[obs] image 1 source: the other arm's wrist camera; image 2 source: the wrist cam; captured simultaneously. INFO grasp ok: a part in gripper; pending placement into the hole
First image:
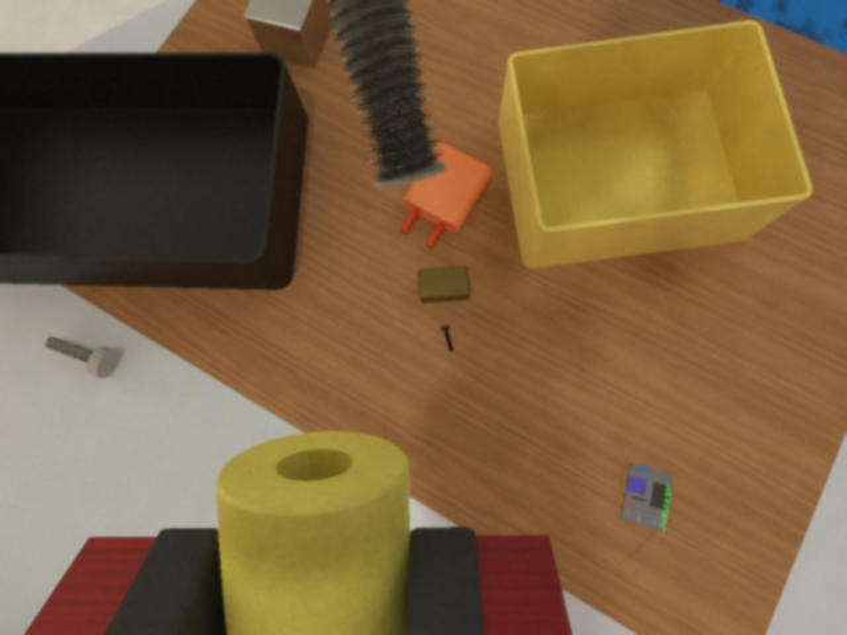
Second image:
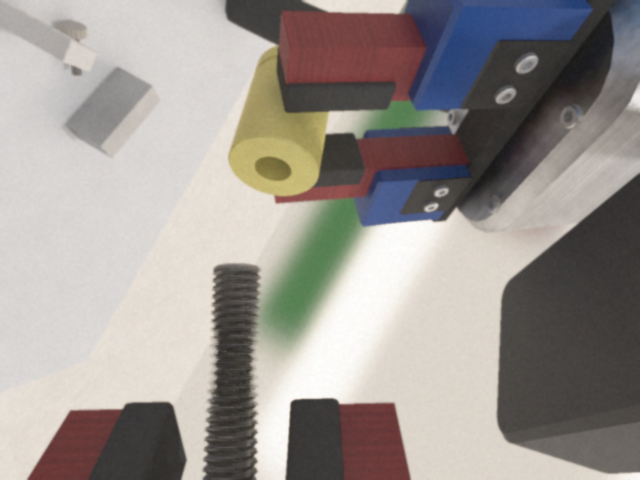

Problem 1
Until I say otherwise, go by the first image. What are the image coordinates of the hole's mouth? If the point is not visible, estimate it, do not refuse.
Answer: (314, 463)
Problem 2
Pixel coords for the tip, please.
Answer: (411, 179)
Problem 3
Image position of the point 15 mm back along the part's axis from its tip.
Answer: (372, 20)
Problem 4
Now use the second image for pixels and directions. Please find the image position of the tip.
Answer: (237, 267)
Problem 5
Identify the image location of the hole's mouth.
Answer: (273, 169)
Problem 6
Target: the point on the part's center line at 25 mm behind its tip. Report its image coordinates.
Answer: (231, 435)
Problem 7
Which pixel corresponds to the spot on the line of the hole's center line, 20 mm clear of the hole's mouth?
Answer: (254, 246)
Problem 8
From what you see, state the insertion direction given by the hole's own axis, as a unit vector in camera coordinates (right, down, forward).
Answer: [0.13, -0.85, 0.52]
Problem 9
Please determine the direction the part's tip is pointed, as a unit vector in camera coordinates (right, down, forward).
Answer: [-0.02, -0.96, 0.29]
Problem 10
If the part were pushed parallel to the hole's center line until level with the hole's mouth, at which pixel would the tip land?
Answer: (271, 133)
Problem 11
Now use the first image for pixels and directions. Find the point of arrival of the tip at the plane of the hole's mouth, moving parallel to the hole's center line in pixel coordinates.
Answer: (416, 460)
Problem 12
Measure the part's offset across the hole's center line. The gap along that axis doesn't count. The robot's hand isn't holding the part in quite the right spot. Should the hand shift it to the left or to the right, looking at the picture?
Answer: It should shift it to the left.
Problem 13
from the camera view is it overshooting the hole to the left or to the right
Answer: to the right
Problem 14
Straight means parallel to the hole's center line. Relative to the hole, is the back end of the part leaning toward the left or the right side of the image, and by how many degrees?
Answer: Toward the left side, 14 degrees
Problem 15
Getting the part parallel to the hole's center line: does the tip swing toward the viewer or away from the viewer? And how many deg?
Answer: toward, 9 deg
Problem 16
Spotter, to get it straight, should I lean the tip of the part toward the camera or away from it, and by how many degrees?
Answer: Toward the camera, 9°
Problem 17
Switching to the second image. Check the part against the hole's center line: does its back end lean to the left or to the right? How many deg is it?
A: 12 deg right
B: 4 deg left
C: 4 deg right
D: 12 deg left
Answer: A
